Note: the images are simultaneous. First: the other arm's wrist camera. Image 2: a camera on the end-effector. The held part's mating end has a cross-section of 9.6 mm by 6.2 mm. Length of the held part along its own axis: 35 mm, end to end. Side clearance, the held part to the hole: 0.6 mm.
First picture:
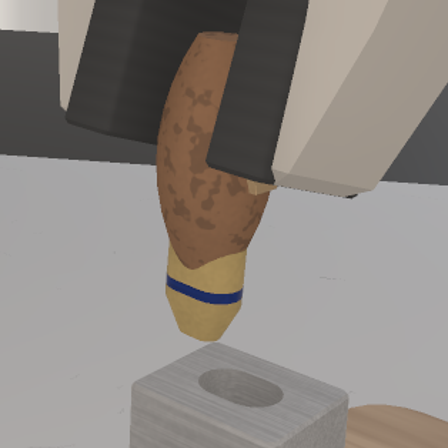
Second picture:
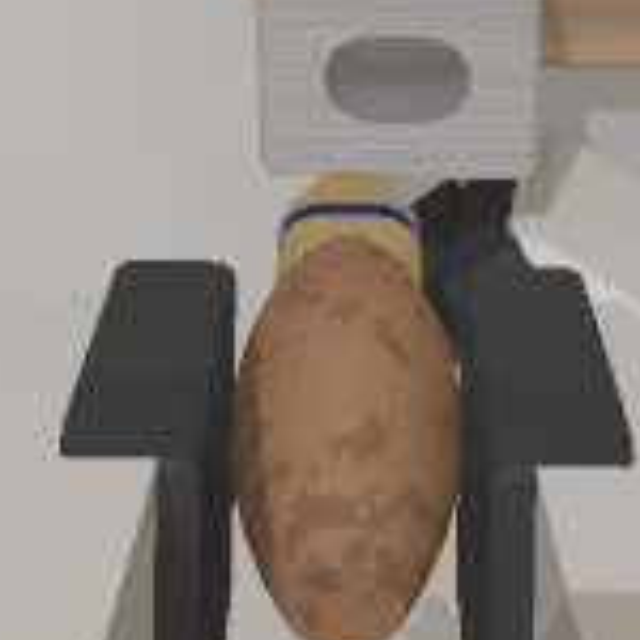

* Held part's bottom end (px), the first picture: (199, 332)
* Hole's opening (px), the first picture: (240, 387)
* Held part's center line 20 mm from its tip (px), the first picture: (214, 168)
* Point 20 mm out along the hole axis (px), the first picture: (250, 228)
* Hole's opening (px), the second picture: (396, 79)
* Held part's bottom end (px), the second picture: (350, 192)
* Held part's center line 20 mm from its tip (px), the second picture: (347, 397)
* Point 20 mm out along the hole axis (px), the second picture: (387, 255)
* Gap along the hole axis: 7.5 mm
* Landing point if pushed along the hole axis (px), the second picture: (355, 131)
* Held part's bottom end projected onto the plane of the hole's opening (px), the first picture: (196, 390)
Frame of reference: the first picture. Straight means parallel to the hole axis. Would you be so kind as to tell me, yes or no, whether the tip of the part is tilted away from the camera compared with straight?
Yes
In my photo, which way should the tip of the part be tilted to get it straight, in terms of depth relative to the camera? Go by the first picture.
Toward the camera
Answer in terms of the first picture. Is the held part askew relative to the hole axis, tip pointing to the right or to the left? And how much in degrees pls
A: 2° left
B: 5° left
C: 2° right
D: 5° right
A
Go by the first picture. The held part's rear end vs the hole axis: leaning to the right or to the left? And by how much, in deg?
2° right
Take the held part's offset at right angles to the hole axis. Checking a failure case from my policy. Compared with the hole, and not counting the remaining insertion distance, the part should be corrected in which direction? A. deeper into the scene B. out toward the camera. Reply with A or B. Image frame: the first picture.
A
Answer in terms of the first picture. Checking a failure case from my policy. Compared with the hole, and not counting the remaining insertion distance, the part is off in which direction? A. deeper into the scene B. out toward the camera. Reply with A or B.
B
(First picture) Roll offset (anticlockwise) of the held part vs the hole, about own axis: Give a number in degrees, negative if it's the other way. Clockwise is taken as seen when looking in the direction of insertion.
-2
